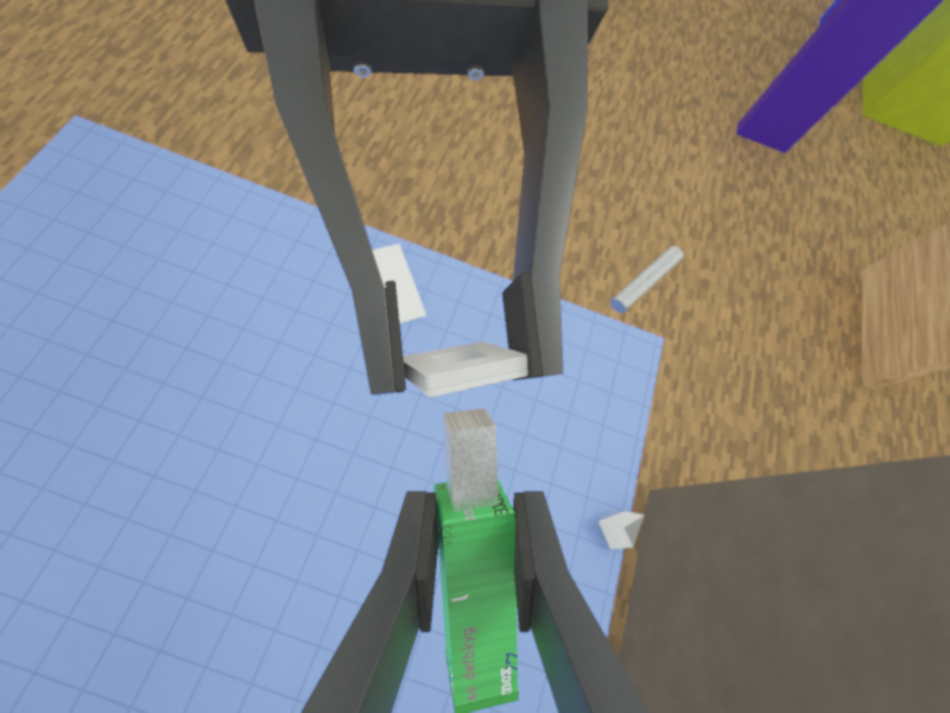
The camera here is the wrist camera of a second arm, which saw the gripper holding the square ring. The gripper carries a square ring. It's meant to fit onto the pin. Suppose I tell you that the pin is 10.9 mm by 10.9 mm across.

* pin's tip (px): (468, 419)
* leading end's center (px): (461, 375)
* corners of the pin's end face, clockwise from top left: (442, 413), (485, 408), (496, 425), (448, 431)
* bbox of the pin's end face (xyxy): [442, 408, 496, 431]
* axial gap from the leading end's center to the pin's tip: 9.2 mm
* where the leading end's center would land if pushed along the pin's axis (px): (462, 409)
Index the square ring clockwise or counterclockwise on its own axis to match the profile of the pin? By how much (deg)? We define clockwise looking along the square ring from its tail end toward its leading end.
12.4° clockwise
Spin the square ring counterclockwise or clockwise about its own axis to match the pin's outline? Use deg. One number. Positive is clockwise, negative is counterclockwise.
12.4
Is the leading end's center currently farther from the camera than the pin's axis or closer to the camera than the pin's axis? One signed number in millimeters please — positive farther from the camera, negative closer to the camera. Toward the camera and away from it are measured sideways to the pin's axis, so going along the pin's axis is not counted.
5.9
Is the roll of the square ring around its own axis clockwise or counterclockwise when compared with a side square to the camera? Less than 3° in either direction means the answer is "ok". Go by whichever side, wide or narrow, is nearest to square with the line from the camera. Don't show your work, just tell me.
counterclockwise
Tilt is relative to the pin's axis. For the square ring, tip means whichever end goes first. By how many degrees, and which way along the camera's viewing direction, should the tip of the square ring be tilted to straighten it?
3.1° away from the camera
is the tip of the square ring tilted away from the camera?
no
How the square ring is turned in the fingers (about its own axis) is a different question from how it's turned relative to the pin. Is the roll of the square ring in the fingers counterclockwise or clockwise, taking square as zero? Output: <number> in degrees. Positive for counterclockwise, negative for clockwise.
12.3
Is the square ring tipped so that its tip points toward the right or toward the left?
Its tip points toward the right.
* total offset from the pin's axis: 6.0 mm
